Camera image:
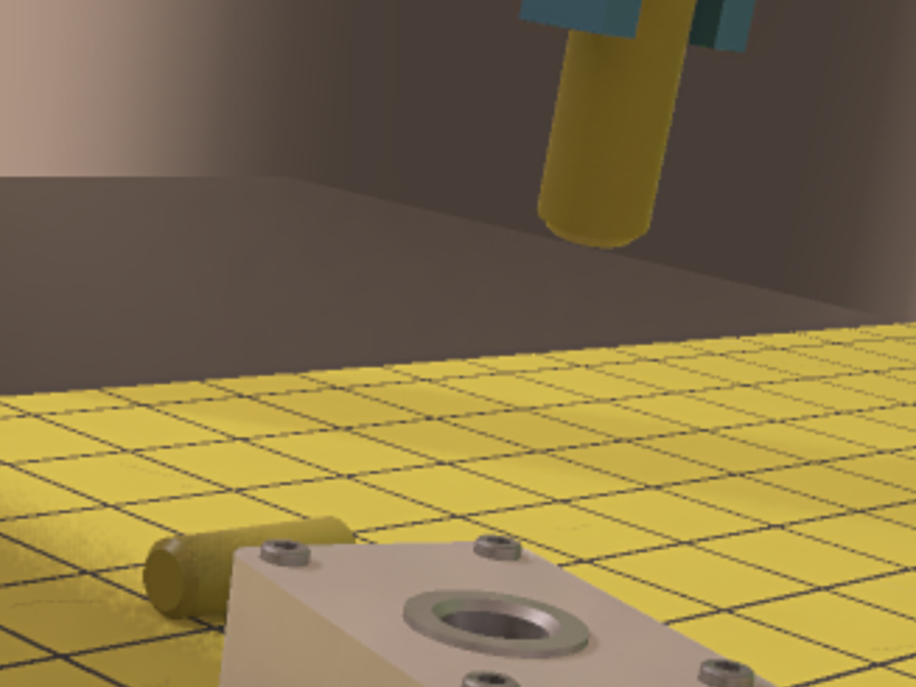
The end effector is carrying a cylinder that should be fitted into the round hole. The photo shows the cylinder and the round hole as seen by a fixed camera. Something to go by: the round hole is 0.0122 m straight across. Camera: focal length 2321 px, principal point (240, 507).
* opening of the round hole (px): (496, 618)
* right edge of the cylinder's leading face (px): (632, 237)
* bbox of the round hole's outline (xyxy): [442, 601, 551, 636]
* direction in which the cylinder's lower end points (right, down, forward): [-0.11, 0.87, 0.48]
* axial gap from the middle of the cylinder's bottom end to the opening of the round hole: 43.9 mm
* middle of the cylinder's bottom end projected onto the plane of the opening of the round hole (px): (530, 624)
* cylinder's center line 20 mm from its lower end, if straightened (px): (619, 38)
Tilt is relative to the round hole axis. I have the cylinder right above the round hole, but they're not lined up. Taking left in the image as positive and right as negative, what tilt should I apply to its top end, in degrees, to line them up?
2°
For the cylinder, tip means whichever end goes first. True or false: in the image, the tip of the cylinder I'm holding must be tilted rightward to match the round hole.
True
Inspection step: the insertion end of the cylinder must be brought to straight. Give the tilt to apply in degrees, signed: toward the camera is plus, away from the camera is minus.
14°
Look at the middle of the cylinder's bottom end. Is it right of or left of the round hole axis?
right
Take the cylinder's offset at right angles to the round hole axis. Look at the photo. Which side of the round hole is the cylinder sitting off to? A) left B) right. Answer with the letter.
B
